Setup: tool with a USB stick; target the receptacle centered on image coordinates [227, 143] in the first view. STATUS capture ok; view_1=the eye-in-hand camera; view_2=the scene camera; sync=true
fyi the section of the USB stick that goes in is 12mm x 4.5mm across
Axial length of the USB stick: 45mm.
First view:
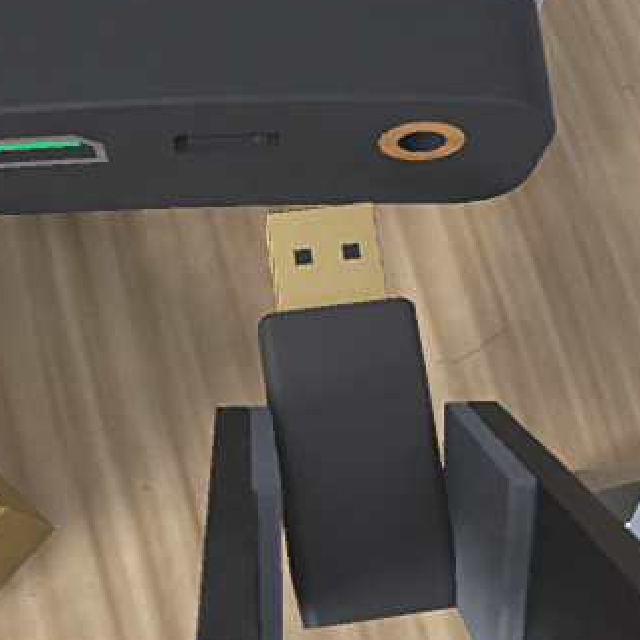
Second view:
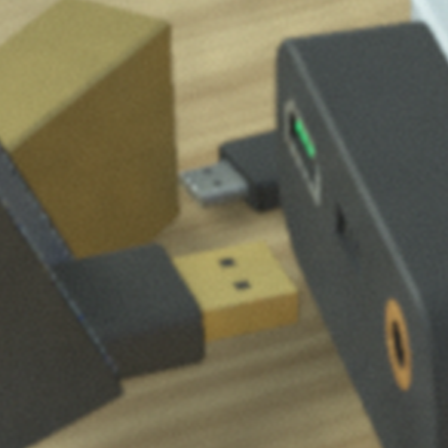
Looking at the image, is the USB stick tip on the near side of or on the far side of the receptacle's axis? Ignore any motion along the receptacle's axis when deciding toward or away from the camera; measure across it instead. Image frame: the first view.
near side
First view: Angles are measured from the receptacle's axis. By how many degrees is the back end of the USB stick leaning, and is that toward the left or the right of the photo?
6°, toward the right.
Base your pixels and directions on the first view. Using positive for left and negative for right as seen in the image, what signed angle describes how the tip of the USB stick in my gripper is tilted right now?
6°
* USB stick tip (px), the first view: (317, 214)
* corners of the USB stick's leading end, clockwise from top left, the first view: (265, 212), (372, 200), (367, 215), (265, 227)
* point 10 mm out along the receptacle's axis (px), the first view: (229, 220)
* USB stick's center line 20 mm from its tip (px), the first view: (345, 384)
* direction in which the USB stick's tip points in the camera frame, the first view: [-0.13, -0.98, 0.17]
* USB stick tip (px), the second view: (282, 280)
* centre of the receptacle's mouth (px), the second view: (348, 241)
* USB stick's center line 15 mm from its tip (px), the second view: (158, 307)
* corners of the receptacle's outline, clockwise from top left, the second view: (335, 197), (361, 250), (361, 285), (336, 232)
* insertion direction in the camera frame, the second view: [0.97, -0.15, 0.17]
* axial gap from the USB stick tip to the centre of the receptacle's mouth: 10 mm
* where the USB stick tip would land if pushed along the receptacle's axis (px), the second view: (369, 267)
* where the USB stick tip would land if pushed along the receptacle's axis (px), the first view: (313, 133)
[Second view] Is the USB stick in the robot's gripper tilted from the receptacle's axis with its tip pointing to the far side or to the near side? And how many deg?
5° to the far side
